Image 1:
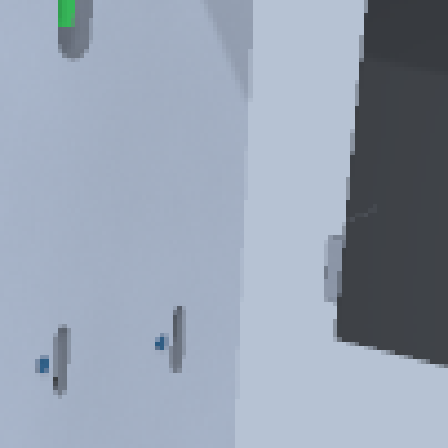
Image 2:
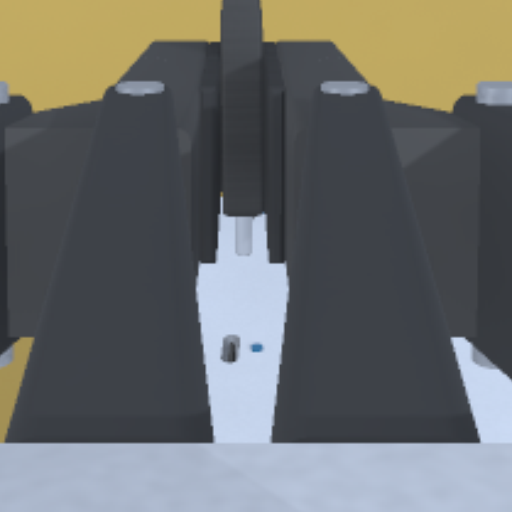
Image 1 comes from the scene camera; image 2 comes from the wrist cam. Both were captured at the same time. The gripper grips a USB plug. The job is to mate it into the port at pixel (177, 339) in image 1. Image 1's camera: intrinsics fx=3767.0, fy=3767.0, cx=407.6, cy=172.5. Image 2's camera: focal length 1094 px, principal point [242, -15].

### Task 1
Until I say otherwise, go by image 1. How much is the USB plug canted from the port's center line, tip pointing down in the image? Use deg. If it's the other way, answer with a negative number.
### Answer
-3

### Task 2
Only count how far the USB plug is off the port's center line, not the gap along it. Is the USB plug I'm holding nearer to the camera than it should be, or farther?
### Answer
It's nearer than it should be.

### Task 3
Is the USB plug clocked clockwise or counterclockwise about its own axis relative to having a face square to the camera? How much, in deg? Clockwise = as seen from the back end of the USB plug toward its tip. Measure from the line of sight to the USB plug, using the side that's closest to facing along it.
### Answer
Can't tell exactly from this view: somewhere between 5° counterclockwise and 35° counterclockwise. I'd look again from closer, or from another side.
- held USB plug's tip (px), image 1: [328, 268]
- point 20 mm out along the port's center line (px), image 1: [316, 357]
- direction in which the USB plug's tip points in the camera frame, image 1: [-0.88, -0.13, 0.46]
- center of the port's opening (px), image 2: [230, 348]
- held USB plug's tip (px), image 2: [243, 245]
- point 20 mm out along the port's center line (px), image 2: [229, 230]
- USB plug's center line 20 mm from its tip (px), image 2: [242, 110]
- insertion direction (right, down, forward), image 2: [0.01, 0.98, 0.20]
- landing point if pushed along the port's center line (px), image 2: [244, 389]
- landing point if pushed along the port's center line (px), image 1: [169, 250]

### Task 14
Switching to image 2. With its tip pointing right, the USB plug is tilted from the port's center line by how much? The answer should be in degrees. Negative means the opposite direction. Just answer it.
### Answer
0
